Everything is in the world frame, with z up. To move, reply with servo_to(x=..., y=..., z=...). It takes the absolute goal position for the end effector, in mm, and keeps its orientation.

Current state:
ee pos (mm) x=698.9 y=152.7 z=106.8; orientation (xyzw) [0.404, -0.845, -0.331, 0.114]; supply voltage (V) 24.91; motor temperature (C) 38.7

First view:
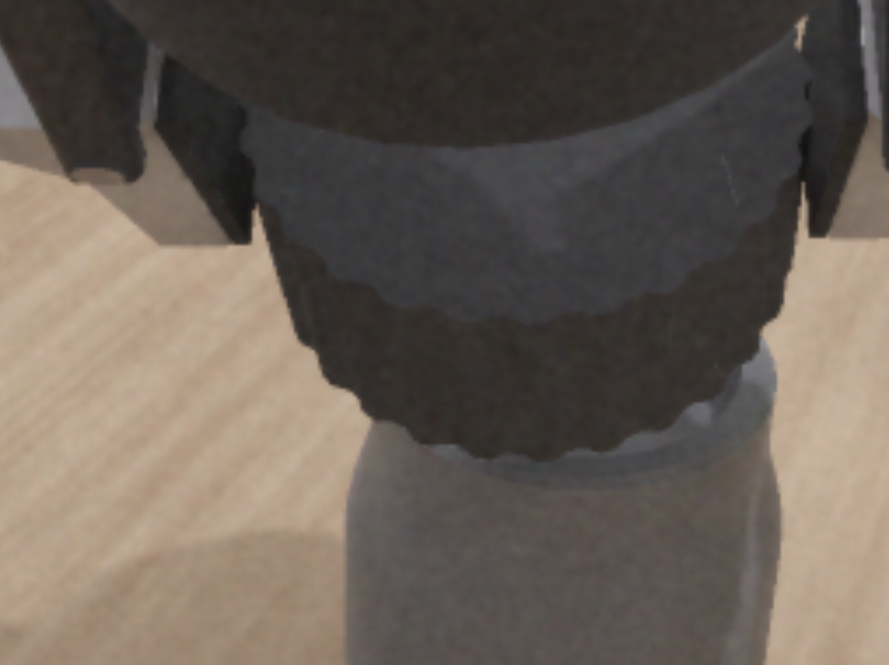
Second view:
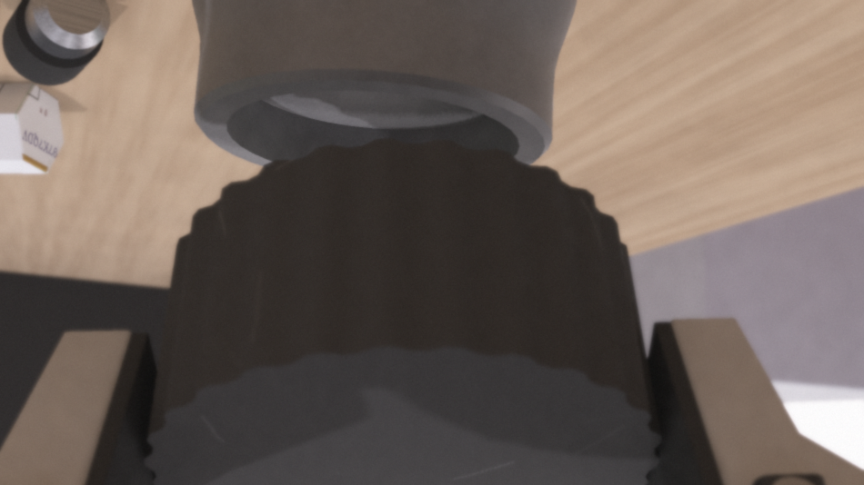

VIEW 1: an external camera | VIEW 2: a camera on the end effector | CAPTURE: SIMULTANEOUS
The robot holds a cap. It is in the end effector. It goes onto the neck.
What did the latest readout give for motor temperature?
38.7 C

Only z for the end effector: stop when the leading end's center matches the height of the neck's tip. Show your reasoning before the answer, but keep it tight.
Now at x=698.9 y=152.7 z=106.8
Move by x=0.0 y=0.0 z=-22.8
x: 698.9 + 0.0 = 698.9
y: 152.7 + 0.0 = 152.7
z: 106.8 - 22.8 = 84.0
=> servo_to(x=698.9, y=152.7, z=84.0)

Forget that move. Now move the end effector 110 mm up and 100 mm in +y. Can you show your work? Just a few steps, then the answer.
Now at x=698.9 y=152.7 z=106.8
Move by x=0.0 y=100.0 z=110.0
x: 698.9 + 0.0 = 698.9
y: 152.7 + 100.0 = 252.7
z: 106.8 + 110.0 = 216.8
=> servo_to(x=698.9, y=252.7, z=216.8)
